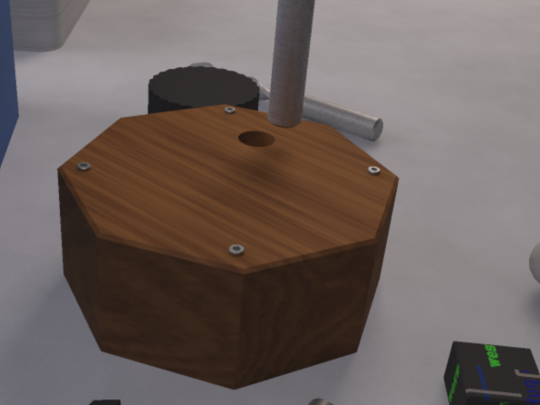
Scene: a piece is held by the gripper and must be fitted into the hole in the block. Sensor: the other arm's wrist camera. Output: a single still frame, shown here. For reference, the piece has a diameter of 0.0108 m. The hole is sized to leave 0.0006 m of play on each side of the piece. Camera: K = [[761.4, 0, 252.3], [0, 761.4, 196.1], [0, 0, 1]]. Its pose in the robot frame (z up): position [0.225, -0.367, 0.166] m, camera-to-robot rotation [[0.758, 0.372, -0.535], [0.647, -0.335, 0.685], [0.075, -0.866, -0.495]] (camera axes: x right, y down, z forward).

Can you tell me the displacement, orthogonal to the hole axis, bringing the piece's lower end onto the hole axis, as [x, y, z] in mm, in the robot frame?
[-6.6, -5.1, 0.0]

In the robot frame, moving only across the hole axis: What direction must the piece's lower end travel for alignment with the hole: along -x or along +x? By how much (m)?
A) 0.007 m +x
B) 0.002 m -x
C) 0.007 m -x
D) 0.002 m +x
C

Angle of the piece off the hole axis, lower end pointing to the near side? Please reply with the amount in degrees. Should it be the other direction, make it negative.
0

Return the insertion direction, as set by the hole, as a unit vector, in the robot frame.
[0.00, 0.00, -1.00]
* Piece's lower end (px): [284, 122]
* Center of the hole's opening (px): [256, 138]
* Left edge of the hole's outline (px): [238, 137]
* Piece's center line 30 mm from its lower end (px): [293, 30]
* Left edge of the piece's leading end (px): [270, 121]
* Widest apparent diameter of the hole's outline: 37 px
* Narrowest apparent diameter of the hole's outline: 16 px
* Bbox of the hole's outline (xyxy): [238, 130, 275, 146]
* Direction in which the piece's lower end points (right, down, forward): [-0.07, 0.86, 0.50]
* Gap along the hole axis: 0.007 m
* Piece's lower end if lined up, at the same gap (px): [258, 120]
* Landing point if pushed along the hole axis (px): [282, 141]
